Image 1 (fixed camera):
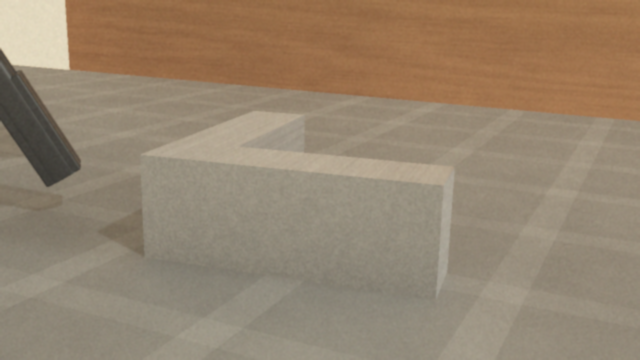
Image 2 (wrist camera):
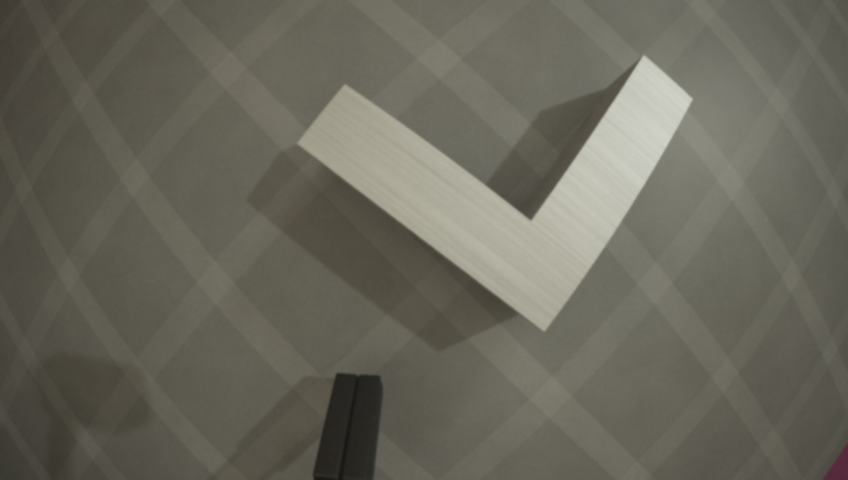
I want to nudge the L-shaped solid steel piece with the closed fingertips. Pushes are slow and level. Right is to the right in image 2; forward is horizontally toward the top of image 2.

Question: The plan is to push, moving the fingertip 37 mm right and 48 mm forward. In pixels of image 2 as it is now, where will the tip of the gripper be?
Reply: [481, 233]

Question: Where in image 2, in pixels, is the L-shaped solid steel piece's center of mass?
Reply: [515, 187]

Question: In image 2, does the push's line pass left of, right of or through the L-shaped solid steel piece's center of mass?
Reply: Through it

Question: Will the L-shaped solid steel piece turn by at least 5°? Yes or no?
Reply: No

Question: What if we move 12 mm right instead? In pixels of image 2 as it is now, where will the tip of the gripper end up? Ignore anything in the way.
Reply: [398, 388]

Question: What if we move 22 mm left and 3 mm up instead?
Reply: [289, 387]
